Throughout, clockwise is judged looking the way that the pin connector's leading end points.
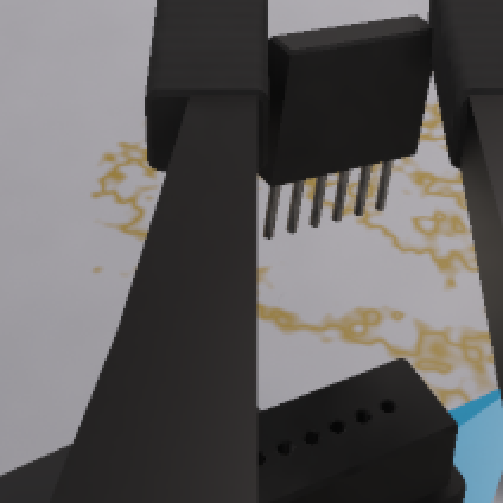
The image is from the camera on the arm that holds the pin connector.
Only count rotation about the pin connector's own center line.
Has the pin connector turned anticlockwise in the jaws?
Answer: Yes
